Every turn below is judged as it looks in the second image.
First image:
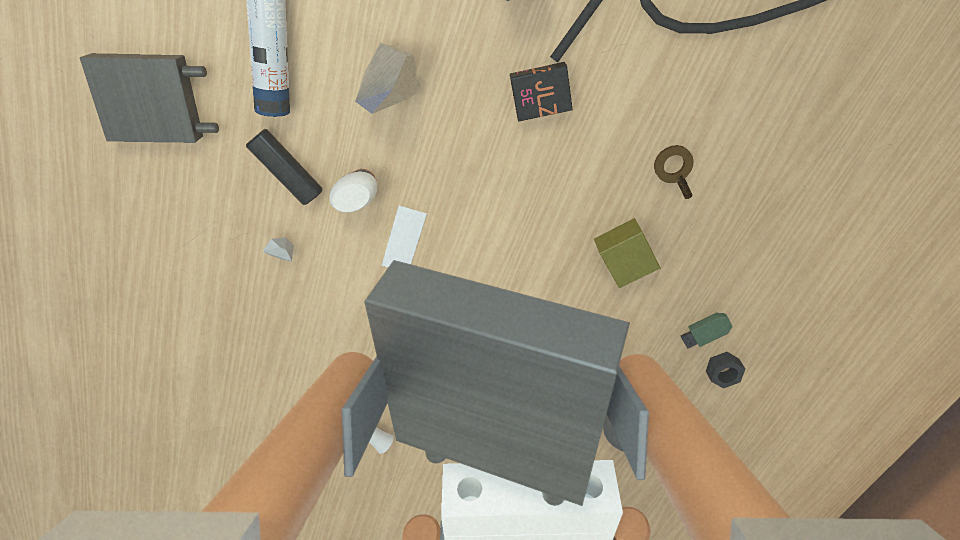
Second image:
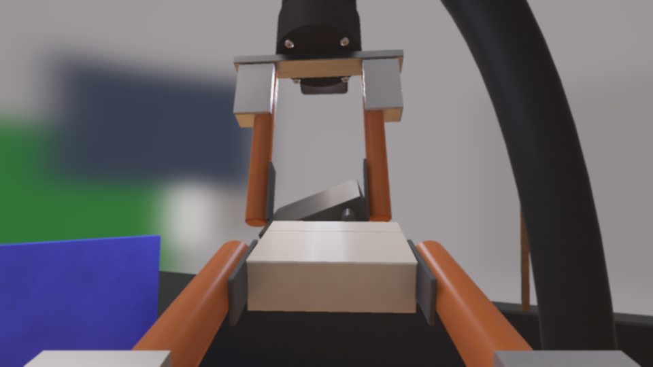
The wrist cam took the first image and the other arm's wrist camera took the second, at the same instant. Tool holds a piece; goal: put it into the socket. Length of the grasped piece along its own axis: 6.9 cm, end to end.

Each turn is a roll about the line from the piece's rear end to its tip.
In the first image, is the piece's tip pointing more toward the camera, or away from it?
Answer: away
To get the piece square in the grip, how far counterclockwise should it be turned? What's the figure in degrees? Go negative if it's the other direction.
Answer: -19.7
